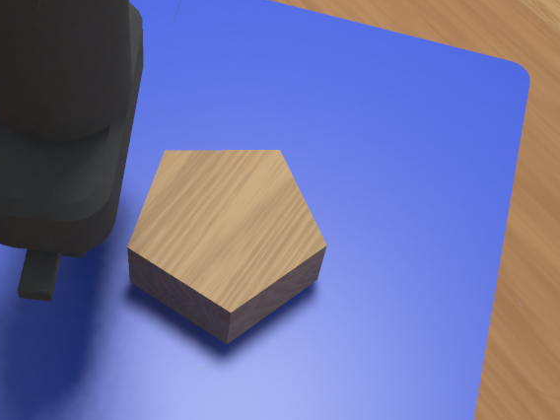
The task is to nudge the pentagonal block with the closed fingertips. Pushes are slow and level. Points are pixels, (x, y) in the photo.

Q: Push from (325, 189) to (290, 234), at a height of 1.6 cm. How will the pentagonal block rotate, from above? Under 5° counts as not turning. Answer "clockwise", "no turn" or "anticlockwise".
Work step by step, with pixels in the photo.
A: In the photo, it goes mostly down.
The center of mass is at (224, 236).
The push's line passes right of the center of mass.
Pushing down, right of the center of mass, turns it clockwise.
Answer: clockwise
